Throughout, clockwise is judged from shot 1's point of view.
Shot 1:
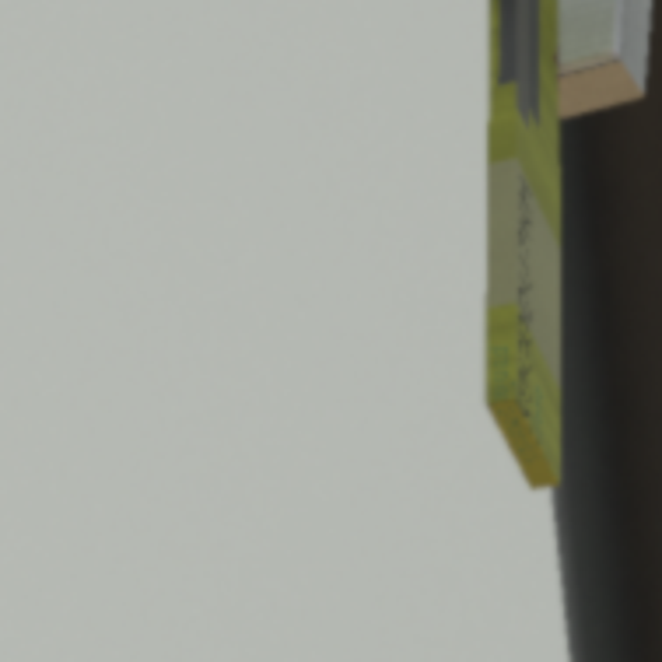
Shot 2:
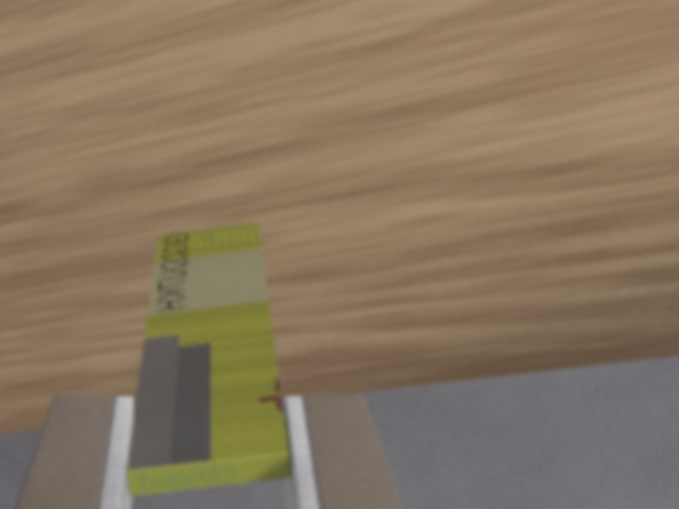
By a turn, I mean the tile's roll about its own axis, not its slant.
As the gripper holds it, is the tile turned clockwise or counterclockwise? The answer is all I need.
Clockwise

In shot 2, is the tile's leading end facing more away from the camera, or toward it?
Away
